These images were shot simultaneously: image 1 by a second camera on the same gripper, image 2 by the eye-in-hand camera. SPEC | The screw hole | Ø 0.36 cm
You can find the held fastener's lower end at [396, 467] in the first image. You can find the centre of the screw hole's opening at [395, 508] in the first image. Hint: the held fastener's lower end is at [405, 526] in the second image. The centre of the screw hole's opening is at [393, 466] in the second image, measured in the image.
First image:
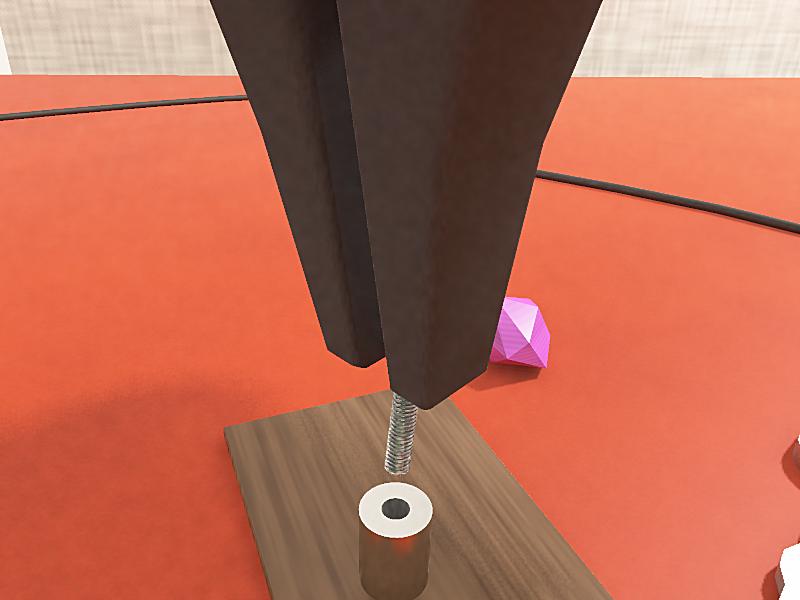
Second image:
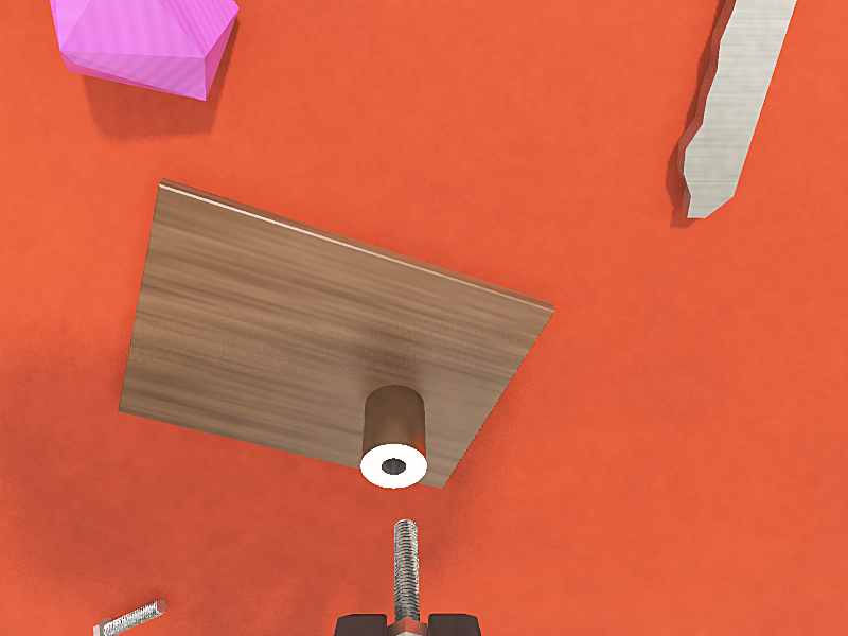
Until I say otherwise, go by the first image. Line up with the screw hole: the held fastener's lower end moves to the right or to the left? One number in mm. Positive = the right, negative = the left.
0.0

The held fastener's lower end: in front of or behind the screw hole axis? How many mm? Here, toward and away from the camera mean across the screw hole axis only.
2.3 mm in front

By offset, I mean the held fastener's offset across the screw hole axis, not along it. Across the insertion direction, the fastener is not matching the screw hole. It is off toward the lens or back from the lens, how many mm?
Toward the lens, 2.3 mm.

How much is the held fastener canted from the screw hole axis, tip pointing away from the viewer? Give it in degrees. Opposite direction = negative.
-4

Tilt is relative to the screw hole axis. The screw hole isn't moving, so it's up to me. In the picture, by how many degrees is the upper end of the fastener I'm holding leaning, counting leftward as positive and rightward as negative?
-5°
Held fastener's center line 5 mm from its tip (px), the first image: [401, 431]
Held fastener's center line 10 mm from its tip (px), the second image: [406, 591]
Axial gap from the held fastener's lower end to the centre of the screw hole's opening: 8.7 mm
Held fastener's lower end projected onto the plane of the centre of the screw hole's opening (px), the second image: [405, 474]
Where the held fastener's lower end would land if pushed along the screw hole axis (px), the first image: [395, 522]

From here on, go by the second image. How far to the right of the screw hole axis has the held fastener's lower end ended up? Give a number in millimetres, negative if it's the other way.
1.6

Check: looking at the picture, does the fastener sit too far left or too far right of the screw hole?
Too far right
